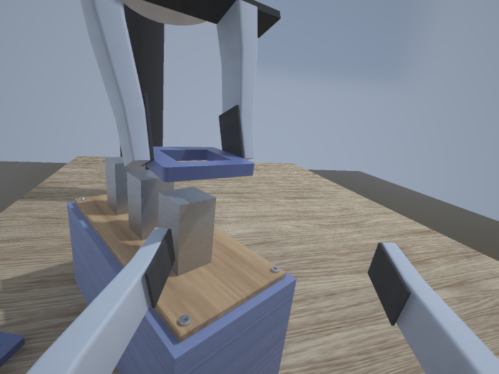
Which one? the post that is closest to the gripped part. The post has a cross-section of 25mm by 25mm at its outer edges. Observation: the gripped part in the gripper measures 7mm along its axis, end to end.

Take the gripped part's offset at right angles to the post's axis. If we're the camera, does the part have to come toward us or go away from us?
away from us

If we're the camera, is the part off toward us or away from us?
toward us

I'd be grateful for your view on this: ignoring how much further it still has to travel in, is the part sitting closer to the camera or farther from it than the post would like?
closer

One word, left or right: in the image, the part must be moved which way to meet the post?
left

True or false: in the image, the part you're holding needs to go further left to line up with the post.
True

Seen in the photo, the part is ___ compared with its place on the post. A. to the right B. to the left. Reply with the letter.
A
